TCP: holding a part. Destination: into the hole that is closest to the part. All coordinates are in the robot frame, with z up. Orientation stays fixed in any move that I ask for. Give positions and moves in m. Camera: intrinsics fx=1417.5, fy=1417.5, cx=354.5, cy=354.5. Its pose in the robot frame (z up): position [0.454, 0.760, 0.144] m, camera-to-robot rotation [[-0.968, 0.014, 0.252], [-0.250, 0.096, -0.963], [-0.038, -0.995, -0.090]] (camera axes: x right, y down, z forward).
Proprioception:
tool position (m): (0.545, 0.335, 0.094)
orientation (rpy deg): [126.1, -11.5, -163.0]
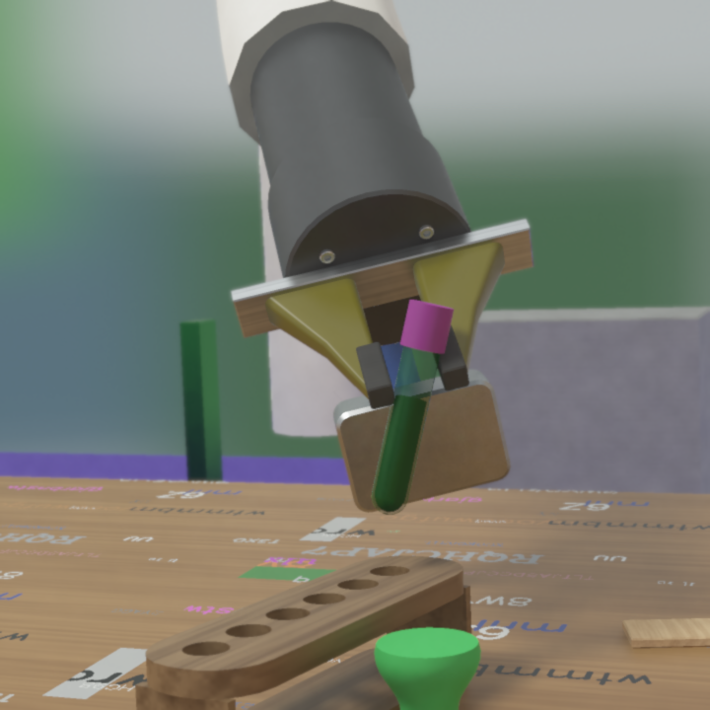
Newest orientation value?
[126.1, -11.5, -163.0]
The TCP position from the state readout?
(0.545, 0.335, 0.094)
